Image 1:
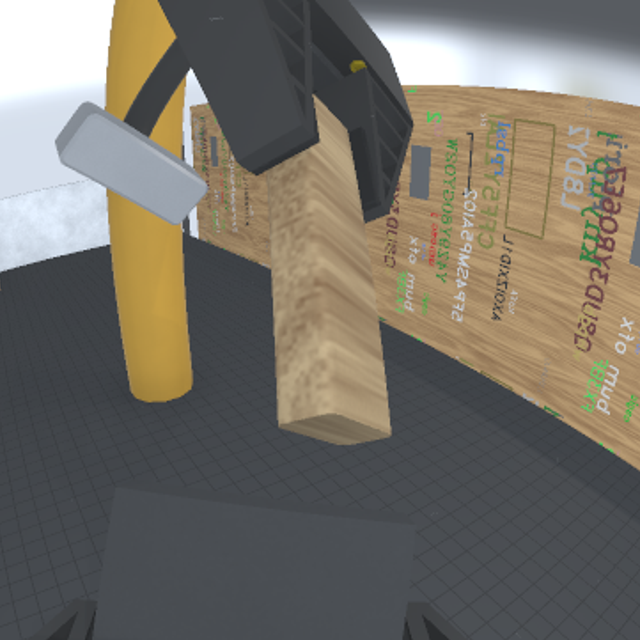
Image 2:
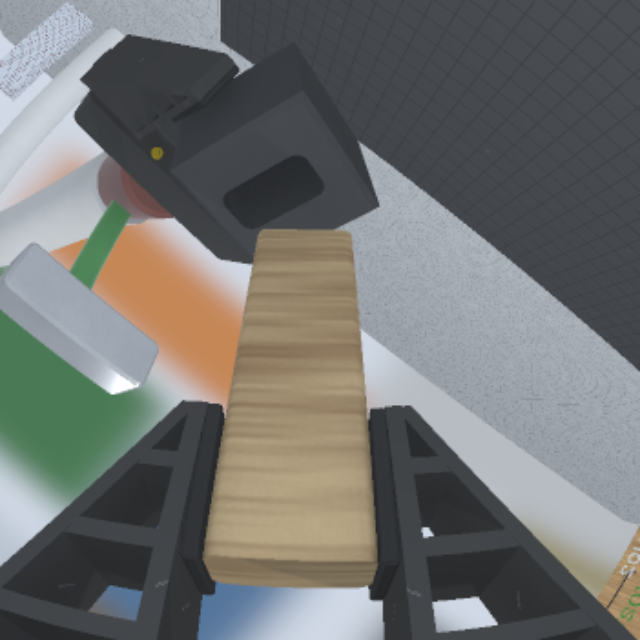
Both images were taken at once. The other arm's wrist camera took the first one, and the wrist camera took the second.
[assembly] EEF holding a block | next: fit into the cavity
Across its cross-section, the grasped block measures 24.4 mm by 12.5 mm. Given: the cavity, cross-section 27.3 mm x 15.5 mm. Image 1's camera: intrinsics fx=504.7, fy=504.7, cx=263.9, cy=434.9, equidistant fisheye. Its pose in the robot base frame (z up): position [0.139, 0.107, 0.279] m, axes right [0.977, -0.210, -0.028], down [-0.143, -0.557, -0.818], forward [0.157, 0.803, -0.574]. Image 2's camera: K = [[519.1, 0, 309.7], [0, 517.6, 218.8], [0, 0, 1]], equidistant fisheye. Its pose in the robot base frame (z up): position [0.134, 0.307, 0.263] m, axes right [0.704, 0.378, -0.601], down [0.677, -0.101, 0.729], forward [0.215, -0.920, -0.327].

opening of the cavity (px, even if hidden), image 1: (273, 509)
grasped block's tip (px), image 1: (338, 431)
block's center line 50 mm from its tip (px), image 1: (319, 217)
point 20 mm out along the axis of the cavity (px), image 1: (288, 403)
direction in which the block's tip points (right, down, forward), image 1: [0.03, 0.97, -0.24]
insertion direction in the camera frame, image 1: [-0.14, 0.96, -0.23]
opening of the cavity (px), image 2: (273, 193)
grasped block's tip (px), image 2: (304, 249)
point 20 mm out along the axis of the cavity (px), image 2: (275, 240)
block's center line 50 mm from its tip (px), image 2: (298, 396)
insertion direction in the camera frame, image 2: [-0.09, -0.62, 0.78]
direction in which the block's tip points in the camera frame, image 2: [0.02, -0.50, 0.86]
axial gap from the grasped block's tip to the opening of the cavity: 16.4 mm
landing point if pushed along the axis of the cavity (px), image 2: (300, 212)
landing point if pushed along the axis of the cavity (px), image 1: (328, 517)
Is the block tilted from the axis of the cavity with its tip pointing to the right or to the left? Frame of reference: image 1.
right
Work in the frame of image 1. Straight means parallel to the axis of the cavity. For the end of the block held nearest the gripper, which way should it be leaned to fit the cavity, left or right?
right
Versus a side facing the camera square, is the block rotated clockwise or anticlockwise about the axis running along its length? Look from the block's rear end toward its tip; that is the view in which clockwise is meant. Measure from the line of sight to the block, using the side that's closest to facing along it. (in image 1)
clockwise
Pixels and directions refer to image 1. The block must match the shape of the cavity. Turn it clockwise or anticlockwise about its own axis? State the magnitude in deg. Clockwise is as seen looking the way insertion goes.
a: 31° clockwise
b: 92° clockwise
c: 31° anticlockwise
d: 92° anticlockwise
c
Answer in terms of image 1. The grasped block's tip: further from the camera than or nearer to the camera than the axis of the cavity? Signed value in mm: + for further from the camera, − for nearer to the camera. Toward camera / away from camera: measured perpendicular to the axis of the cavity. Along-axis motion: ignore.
2.2
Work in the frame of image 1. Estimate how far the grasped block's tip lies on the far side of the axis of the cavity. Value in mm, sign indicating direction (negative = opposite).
2.2
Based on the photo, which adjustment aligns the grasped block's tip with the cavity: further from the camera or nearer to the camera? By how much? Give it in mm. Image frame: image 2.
nearer, 7.3 mm
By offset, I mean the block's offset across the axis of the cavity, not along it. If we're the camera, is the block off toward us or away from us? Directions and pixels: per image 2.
away from us
